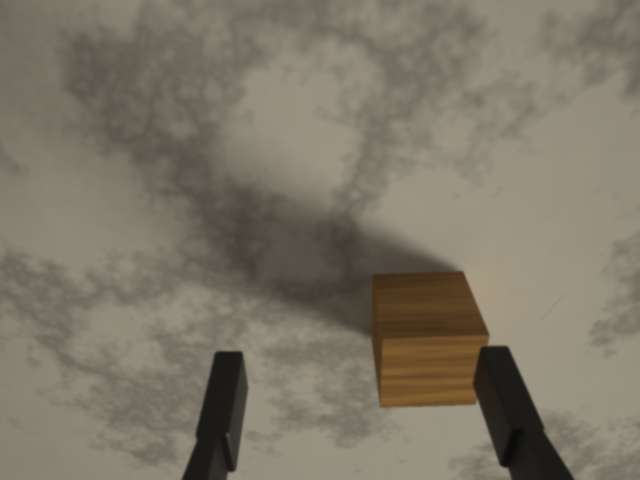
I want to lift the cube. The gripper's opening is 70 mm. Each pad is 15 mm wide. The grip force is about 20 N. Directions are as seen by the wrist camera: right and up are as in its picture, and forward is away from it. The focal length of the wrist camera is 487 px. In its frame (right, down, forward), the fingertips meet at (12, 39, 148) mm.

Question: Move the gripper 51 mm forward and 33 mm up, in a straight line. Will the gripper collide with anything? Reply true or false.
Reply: true
